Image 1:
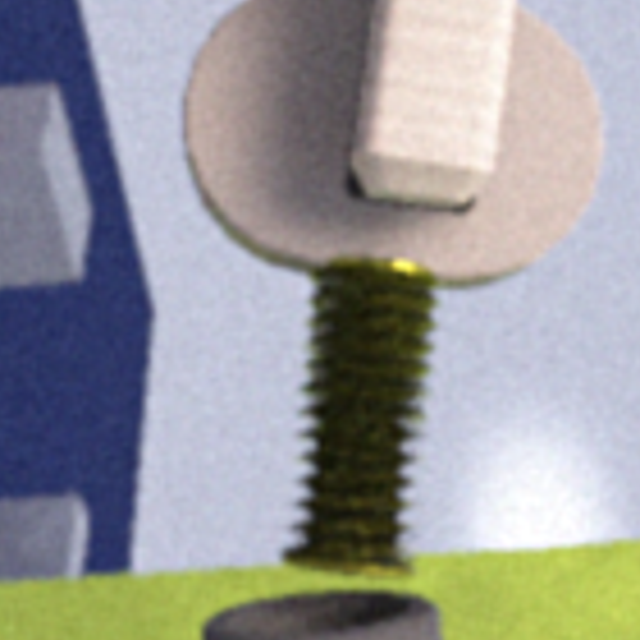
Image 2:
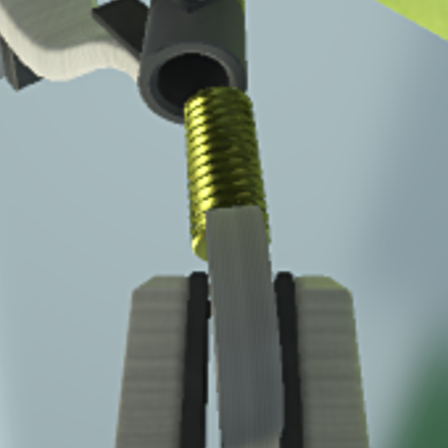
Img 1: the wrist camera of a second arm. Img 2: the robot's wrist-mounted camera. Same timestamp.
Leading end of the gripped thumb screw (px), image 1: x=347, y=570
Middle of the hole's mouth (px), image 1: x=319, y=611
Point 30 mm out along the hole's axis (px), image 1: x=285, y=163
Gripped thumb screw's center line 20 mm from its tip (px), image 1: x=375, y=285
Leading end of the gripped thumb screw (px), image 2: x=218, y=107
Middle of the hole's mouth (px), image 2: x=192, y=86
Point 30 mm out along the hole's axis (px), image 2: x=181, y=263
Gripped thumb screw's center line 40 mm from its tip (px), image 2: x=248, y=420
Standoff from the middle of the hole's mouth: 2 mm
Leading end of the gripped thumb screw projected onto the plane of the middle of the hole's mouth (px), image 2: x=218, y=98
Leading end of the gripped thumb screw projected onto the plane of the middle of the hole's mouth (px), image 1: x=350, y=598

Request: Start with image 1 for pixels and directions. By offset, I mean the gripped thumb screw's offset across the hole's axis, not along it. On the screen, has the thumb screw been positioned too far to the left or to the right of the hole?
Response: It has been positioned too far to the right.

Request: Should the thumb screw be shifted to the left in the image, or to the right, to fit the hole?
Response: It should be shifted to the left.

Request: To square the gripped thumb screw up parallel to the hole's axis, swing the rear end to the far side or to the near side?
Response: Near side

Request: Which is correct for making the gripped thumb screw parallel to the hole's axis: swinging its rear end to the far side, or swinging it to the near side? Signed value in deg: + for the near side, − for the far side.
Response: +5.3

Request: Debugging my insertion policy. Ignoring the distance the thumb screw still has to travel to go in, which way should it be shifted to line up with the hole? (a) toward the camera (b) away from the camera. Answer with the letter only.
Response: a

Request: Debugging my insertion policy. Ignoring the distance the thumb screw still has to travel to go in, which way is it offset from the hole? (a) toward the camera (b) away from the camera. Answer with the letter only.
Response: b
